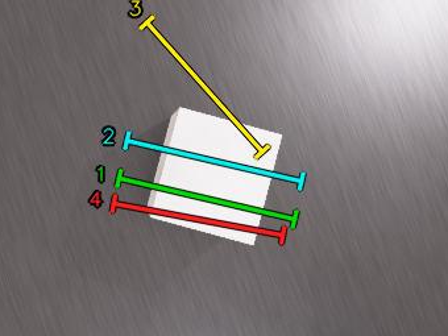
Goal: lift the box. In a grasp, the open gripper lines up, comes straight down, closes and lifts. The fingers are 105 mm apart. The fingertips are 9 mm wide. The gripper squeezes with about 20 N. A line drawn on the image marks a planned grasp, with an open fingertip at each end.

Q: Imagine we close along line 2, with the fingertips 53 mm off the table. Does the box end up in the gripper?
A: Yes.
